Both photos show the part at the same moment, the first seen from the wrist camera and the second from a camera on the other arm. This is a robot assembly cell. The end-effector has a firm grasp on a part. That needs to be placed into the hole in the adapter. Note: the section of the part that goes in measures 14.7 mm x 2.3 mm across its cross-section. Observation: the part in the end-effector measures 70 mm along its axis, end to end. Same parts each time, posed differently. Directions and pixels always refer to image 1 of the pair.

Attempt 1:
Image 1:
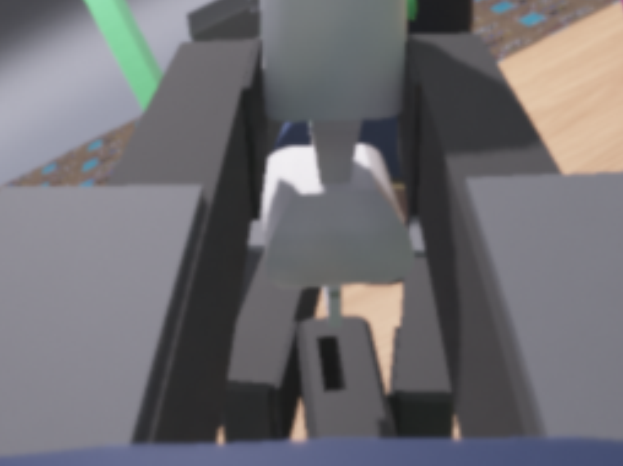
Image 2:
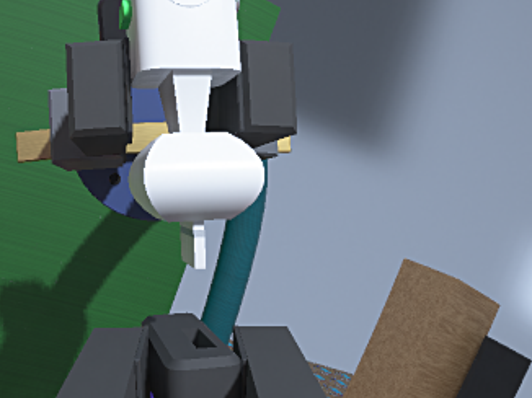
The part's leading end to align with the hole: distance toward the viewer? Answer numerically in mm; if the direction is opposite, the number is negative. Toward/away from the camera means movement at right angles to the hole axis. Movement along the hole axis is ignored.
-2.1

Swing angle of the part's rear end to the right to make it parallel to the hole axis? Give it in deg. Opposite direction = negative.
-1.1

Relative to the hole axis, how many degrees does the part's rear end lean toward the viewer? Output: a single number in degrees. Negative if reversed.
-1.2

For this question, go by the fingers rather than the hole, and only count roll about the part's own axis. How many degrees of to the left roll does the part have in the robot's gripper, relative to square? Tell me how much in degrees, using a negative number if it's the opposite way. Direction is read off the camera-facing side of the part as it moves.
-4.9

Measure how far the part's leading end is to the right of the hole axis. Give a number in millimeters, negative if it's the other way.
0.3
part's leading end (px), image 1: (331, 304)

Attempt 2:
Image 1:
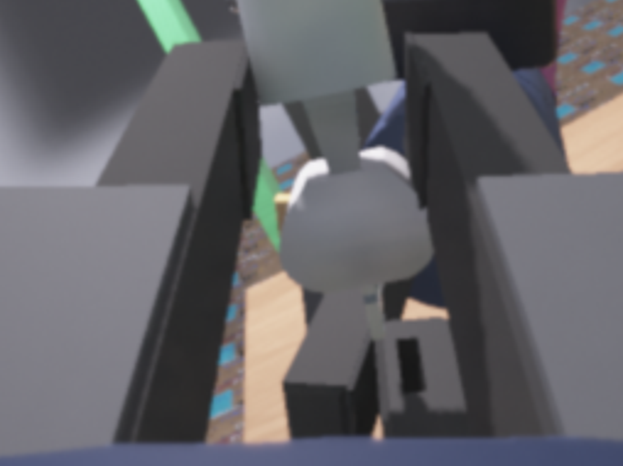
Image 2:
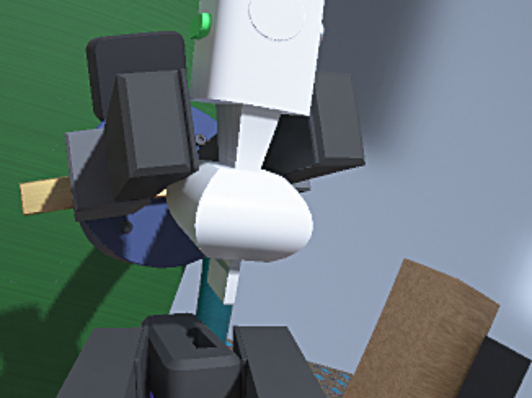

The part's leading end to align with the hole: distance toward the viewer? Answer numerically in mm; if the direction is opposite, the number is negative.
-0.6

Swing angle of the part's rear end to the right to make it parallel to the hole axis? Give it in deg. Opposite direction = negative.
7.0

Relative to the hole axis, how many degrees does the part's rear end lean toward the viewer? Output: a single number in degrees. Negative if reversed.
-9.8

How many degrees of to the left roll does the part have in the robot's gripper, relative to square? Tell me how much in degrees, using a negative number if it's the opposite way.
1.4

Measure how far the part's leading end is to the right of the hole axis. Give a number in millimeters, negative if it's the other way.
-5.4
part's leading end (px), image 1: (377, 322)
